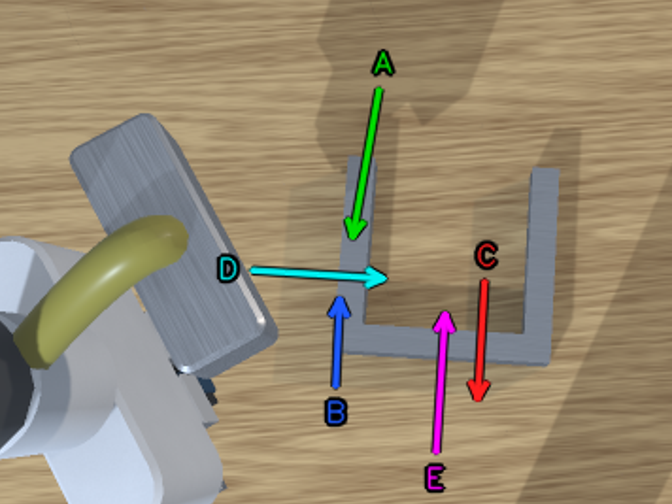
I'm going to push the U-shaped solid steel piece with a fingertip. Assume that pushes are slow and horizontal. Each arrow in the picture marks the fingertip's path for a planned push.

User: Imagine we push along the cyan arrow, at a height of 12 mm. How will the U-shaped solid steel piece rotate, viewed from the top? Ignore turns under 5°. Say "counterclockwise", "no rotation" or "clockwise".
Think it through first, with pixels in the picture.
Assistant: The push goes from [253, 270] to [383, 278].
In the picture, it goes mostly right.
The center of mass is at [446, 285].
The push's line passes through the center of mass.
Pushing right, through the center of mass, slides it with almost no turn.
Answer: no rotation
